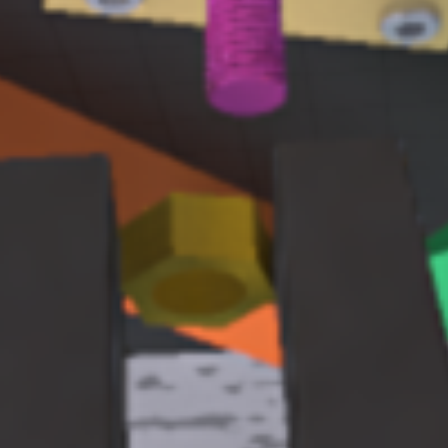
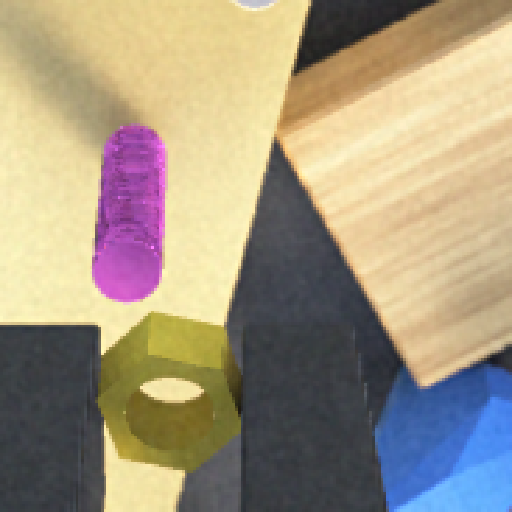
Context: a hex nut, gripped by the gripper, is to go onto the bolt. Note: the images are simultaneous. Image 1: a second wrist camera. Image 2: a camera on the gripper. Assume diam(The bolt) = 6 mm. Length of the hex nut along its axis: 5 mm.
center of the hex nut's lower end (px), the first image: (195, 230)
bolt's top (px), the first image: (246, 96)
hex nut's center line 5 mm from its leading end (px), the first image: (199, 292)
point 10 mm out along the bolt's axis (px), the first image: (250, 220)
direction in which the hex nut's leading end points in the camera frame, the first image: [-0.03, -0.81, 0.58]
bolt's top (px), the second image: (127, 272)
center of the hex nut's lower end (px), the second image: (173, 366)
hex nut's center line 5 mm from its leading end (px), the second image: (170, 413)
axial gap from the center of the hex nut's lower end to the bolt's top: 0.0113 m
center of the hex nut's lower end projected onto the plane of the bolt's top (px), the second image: (174, 287)
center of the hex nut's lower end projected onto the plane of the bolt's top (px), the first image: (194, 88)
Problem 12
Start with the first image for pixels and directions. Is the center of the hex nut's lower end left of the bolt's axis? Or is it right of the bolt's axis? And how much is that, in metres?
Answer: left, 0.0039 m
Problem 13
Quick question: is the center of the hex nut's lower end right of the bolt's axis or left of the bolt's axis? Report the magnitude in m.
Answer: left, 0.0039 m
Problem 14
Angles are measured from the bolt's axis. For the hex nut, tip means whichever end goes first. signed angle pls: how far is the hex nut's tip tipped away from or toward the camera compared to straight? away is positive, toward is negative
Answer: +7°
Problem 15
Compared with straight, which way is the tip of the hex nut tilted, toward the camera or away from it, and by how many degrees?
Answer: Away from the camera, 7°
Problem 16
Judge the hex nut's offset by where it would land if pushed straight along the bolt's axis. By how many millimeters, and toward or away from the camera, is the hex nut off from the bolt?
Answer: 1.4 mm toward the camera.
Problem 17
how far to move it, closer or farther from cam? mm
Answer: farther, 1.4 mm
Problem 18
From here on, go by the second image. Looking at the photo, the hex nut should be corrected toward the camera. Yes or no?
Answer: Yes
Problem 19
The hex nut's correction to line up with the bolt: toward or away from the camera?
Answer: Toward
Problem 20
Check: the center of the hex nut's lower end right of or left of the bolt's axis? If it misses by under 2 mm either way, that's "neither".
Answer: right
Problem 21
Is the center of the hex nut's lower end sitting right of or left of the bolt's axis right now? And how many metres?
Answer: right, 0.0039 m
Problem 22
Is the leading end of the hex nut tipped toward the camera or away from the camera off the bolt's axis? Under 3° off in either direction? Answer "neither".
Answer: toward
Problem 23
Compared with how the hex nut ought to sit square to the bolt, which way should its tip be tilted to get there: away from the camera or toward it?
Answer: Away from the camera
